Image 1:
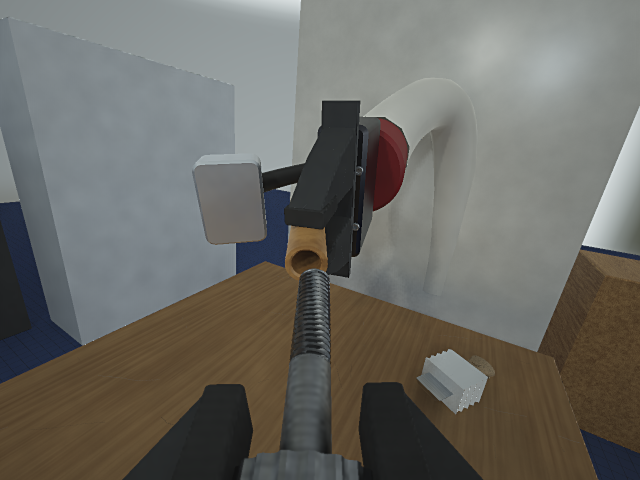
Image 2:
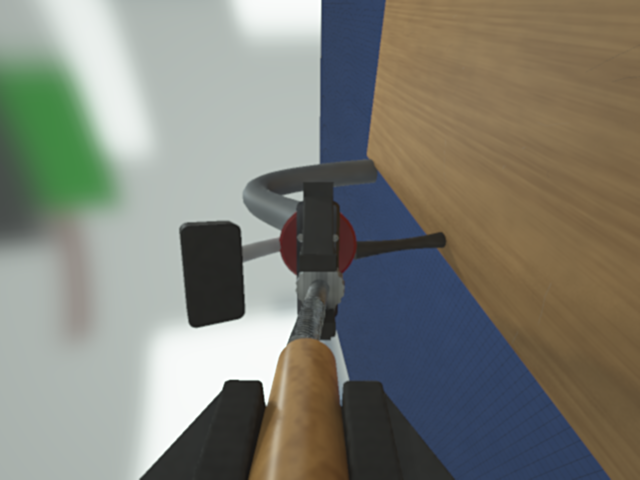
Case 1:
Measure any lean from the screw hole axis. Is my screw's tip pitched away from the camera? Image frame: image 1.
No.
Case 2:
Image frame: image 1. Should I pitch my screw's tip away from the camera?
Yes.
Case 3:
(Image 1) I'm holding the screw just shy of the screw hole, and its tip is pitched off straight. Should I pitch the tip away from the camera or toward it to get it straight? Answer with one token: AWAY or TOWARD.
AWAY
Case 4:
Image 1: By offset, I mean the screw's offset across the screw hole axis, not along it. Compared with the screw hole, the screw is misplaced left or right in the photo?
Right
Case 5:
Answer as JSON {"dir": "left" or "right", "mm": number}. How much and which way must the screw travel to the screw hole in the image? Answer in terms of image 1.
{"dir": "left", "mm": 3}
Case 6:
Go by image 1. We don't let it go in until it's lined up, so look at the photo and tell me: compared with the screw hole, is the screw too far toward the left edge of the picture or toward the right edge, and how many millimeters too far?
Toward the right edge, 3 mm
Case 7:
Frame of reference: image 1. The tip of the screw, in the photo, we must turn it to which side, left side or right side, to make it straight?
left
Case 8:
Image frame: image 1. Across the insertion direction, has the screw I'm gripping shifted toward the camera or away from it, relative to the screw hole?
It has shifted toward the camera.
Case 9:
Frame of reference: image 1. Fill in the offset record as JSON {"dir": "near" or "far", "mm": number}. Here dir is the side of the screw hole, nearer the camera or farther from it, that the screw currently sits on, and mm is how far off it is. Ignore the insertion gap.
{"dir": "near", "mm": 2}
